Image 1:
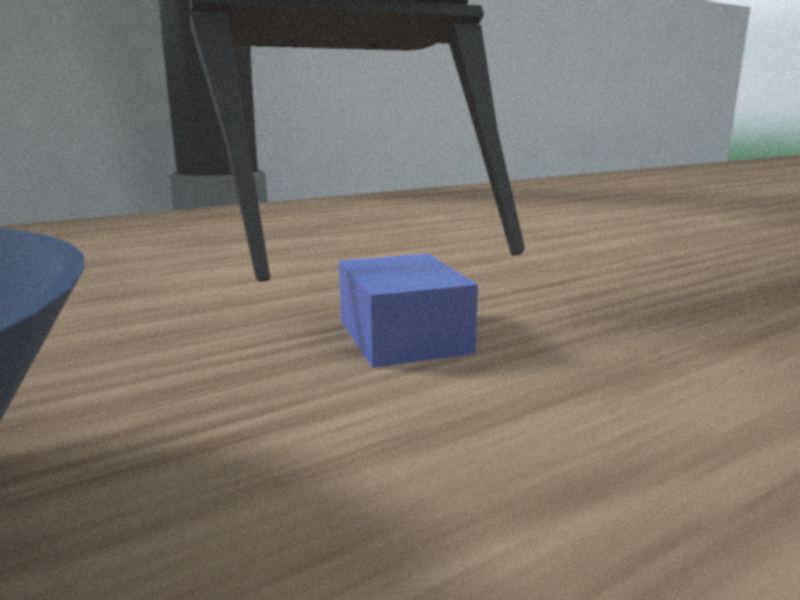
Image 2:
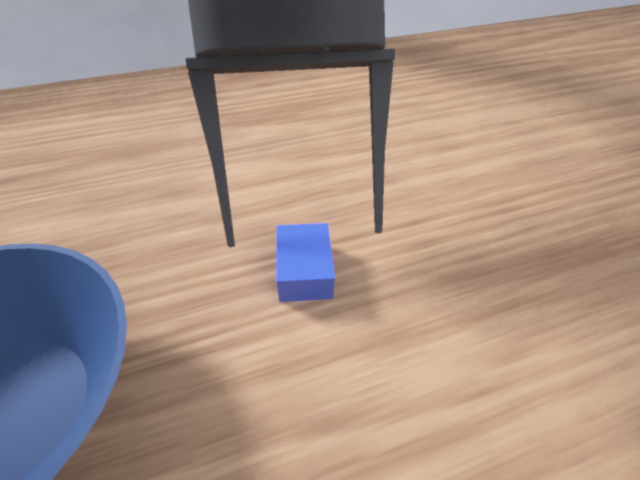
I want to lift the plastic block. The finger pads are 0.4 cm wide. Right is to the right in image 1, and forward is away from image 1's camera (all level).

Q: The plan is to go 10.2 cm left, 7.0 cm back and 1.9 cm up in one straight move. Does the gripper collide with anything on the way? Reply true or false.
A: true
